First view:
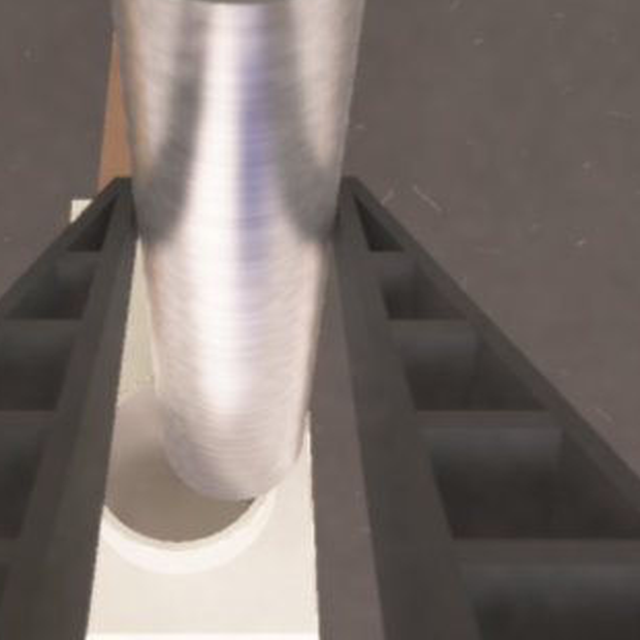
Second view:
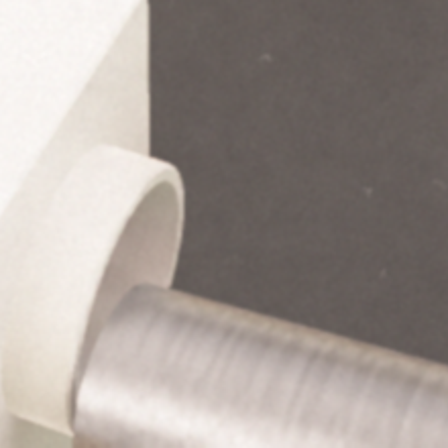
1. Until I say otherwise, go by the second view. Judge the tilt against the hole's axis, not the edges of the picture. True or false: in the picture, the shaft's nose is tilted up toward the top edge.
False

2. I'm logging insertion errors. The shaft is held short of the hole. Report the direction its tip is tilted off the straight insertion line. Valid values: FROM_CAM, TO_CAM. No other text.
FROM_CAM

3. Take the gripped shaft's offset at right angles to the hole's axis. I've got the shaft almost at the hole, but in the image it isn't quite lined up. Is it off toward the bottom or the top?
bottom

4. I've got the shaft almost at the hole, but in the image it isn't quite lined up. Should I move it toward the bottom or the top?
top

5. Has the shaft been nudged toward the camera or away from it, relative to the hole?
Toward it

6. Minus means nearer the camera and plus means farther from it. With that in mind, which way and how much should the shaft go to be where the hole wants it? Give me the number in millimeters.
+1.9 mm
